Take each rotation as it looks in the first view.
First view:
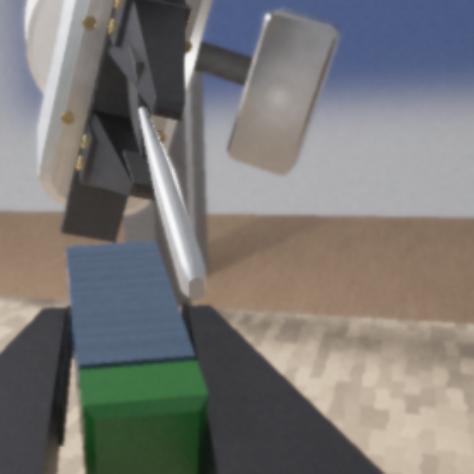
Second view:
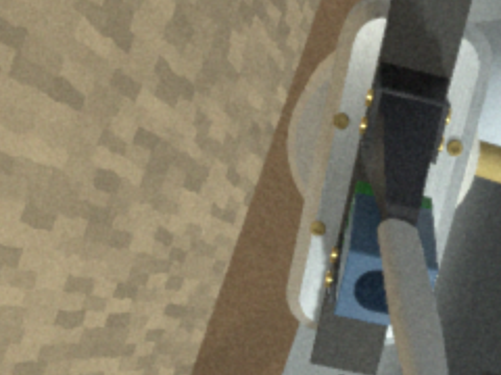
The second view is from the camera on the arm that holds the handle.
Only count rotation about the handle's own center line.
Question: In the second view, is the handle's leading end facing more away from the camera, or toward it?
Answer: away

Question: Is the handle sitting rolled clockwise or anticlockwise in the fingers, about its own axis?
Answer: anticlockwise

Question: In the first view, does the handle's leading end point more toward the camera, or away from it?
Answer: toward

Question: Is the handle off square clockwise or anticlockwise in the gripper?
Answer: anticlockwise
